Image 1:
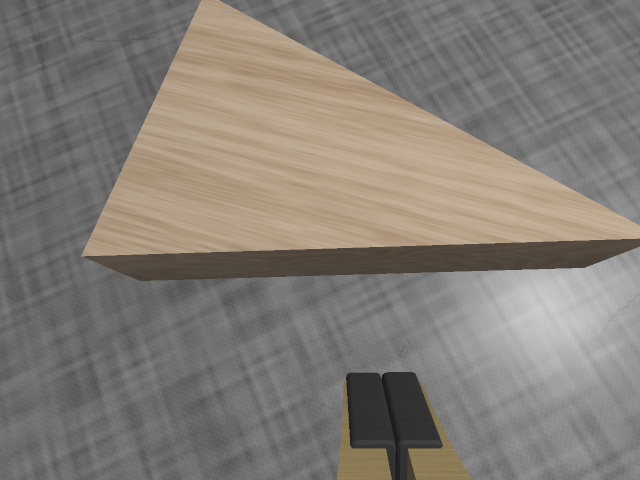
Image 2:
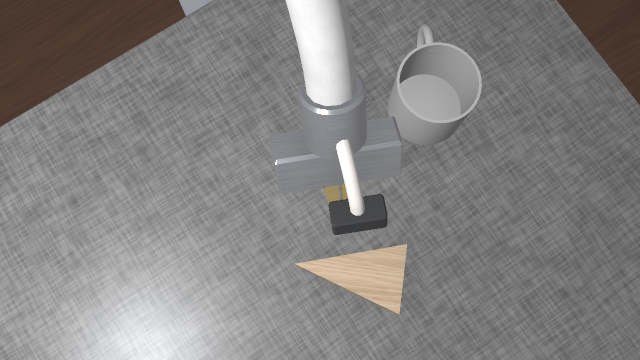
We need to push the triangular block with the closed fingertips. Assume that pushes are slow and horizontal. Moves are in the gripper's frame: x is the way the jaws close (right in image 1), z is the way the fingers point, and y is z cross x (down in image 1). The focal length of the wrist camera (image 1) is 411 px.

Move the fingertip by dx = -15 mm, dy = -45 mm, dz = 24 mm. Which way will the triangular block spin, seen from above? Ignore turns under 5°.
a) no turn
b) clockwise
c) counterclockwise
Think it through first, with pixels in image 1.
The push goes from (380, 409) to (315, 205).
In image 1, it goes mostly up.
The center of mass is at (307, 175). Projected to the push's height, it's at (308, 181).
The push's line passes through the center of mass.
Pushing up, through the center of mass, slides it with almost no turn.
Answer: a

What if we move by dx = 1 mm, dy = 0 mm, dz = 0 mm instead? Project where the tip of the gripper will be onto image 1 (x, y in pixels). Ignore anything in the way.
(383, 409)

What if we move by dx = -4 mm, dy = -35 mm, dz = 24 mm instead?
(357, 240)
